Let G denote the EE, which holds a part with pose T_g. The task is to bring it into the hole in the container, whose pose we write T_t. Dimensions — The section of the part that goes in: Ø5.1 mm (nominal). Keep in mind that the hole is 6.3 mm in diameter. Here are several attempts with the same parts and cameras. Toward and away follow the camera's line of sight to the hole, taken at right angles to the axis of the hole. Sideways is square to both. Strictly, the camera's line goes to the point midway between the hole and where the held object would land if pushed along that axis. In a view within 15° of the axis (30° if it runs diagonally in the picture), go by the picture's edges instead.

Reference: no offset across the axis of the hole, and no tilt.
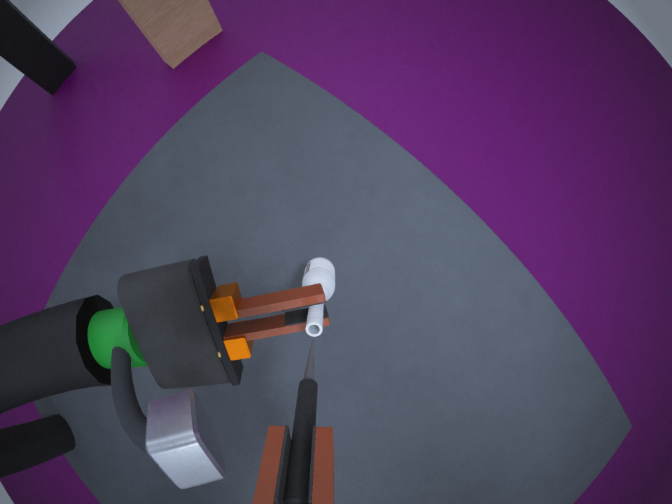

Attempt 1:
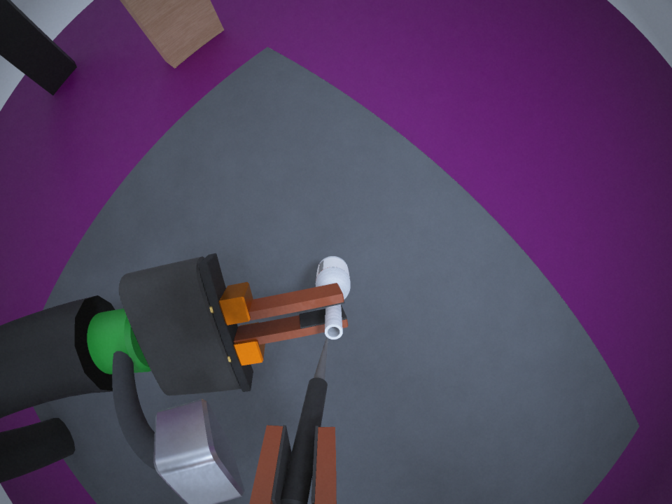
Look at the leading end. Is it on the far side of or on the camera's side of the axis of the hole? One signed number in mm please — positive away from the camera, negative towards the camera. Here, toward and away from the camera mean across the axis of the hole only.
2.4
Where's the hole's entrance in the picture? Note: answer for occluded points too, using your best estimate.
(333, 332)

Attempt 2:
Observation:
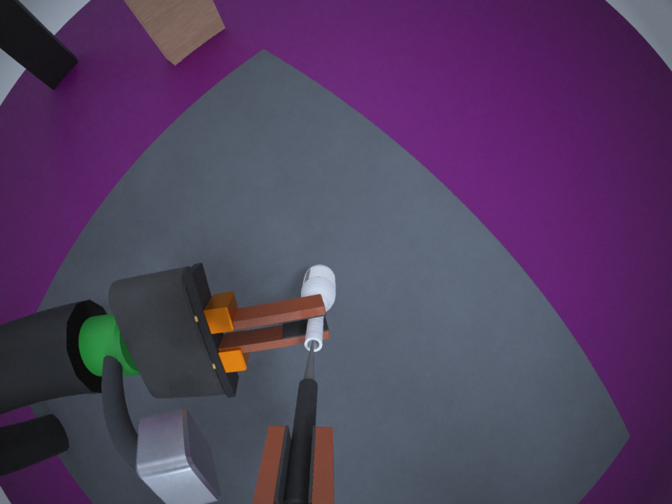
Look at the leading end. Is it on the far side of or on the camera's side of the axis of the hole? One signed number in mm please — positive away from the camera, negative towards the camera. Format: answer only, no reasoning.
-2.9
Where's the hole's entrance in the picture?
(313, 344)

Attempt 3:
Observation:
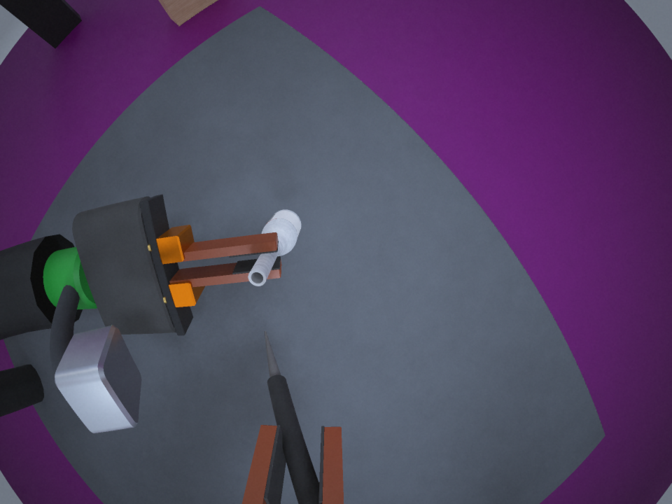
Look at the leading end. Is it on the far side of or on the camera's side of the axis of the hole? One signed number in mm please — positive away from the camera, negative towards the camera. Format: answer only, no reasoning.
20.4
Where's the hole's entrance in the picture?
(257, 277)

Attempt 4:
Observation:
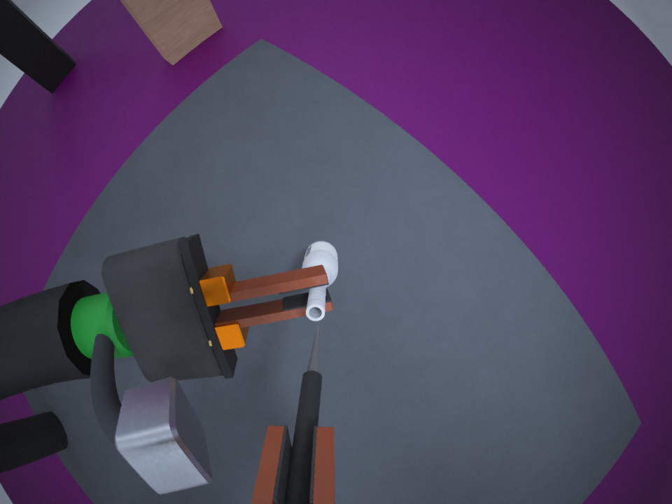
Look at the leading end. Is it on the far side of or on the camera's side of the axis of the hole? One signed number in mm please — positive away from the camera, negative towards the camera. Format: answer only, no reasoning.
4.8
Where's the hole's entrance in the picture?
(315, 312)

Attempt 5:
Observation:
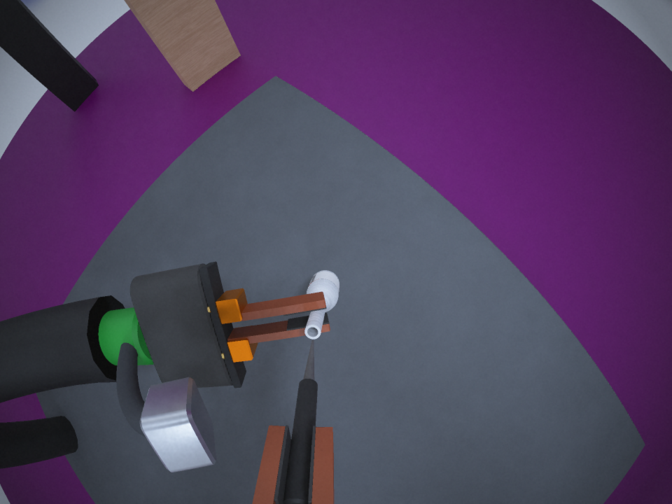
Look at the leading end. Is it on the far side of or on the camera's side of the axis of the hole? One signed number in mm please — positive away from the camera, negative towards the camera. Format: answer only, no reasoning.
-3.8
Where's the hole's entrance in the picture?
(312, 332)

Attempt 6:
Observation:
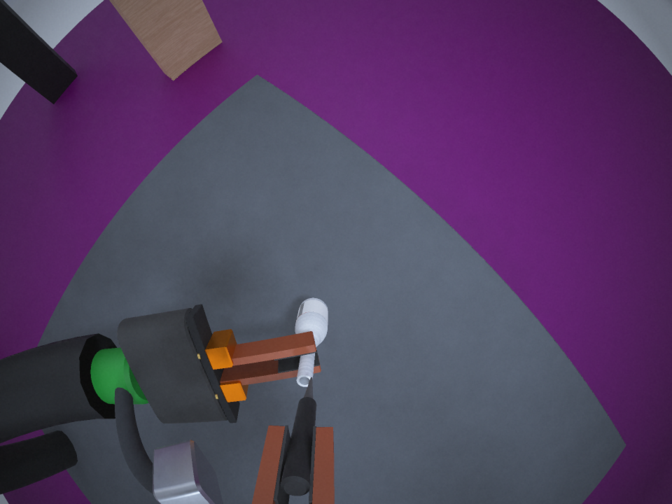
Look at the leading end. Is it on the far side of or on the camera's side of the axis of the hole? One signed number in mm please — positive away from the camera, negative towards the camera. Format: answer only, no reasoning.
-8.8
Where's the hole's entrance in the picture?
(304, 381)
